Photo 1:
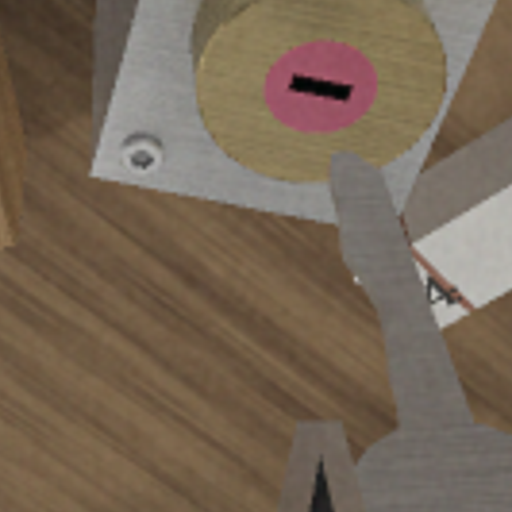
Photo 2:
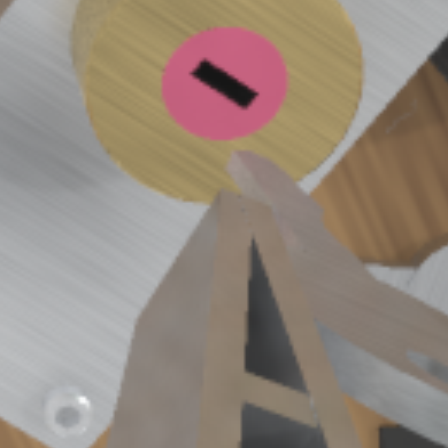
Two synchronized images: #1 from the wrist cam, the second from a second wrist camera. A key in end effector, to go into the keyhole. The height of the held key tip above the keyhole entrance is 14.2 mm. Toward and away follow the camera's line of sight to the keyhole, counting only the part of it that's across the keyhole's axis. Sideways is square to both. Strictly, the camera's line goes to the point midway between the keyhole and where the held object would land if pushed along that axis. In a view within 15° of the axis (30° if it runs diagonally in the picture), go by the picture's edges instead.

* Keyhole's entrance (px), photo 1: x=320, y=87
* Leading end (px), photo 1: x=340, y=157
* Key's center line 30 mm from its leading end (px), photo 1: x=431, y=424
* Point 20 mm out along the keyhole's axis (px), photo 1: x=348, y=201
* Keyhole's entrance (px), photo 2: x=224, y=83
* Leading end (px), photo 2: x=256, y=164
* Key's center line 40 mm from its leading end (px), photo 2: x=393, y=343
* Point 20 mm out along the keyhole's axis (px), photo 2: x=278, y=189
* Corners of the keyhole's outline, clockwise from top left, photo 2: x=203, y=57, x=259, y=93, x=245, y=110, x=190, y=74
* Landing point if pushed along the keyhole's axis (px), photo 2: x=220, y=91
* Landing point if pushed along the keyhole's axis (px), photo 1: x=321, y=80
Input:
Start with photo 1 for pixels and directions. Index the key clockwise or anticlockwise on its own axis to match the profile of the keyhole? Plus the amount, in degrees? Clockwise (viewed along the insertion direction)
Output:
Clockwise, 12°
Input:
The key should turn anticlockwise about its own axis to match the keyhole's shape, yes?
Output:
No
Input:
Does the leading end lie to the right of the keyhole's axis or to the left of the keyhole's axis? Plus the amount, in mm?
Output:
0 mm
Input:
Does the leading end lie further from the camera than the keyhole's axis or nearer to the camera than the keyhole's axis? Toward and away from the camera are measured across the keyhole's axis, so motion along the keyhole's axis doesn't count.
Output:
Nearer
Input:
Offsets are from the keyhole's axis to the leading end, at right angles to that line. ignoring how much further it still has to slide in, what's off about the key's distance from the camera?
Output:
it's too close
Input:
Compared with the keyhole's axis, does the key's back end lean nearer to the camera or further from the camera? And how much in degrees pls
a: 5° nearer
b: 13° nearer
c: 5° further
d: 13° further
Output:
d
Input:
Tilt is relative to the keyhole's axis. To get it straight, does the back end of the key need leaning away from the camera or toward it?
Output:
Toward the camera
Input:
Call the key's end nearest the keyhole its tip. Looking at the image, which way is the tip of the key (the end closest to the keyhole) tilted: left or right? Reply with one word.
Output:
left
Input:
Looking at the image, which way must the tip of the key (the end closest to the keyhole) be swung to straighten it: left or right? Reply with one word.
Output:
right
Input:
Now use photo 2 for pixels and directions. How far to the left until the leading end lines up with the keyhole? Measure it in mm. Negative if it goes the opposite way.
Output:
-1
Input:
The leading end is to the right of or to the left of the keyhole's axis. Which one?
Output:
Left
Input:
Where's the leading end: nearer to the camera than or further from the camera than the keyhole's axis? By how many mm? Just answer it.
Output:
Further, 1 mm
